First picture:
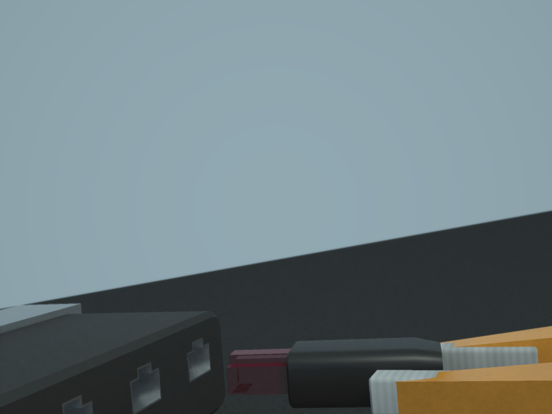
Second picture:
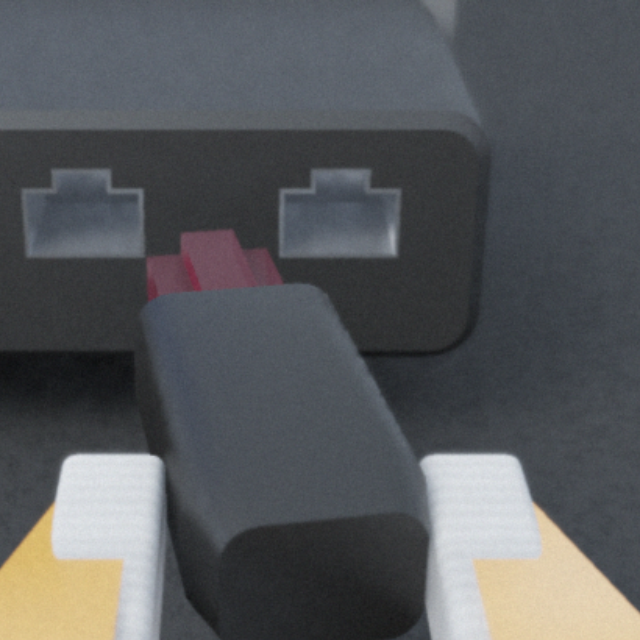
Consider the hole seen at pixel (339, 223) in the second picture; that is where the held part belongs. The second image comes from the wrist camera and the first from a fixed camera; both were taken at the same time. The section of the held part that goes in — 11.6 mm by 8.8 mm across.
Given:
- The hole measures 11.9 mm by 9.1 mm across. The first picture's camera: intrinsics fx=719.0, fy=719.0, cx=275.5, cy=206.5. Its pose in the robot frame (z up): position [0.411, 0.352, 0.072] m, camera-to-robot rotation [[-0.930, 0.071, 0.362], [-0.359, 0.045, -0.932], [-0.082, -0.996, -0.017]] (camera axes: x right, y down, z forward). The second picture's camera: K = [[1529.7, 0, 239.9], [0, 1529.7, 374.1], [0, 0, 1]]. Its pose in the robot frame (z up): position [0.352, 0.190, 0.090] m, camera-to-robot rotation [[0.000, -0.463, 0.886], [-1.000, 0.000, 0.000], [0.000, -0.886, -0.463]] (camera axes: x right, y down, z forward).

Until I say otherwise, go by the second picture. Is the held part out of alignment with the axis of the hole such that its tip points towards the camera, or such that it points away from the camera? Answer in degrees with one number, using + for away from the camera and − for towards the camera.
-1.3

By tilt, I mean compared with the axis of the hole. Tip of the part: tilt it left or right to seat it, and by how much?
Right by 10.3°

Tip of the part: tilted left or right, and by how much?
Left by 10.3°

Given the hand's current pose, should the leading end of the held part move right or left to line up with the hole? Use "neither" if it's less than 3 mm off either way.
right

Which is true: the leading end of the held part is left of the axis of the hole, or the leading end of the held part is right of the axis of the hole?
left

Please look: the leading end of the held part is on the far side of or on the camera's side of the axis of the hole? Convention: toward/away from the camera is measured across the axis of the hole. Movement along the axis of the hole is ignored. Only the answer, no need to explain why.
camera's side

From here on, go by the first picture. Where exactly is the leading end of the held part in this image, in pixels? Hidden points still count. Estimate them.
[232, 374]

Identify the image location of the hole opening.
[199, 362]

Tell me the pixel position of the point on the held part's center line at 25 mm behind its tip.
[334, 372]

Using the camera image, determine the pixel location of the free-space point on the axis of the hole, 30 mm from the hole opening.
[303, 363]

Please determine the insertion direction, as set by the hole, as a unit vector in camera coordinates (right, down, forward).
[-0.93, 0.07, 0.36]

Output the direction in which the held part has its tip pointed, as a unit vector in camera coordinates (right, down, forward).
[-0.98, 0.07, 0.19]

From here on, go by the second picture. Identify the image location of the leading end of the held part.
[206, 282]

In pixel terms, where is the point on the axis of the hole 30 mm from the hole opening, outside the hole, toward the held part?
[358, 349]

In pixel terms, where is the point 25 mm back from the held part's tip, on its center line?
[255, 407]

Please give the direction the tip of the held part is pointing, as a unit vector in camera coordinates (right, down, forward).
[-0.18, -0.47, 0.87]

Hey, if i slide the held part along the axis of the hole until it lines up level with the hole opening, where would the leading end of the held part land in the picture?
[209, 219]

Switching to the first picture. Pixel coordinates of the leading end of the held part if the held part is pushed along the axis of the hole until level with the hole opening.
[174, 374]
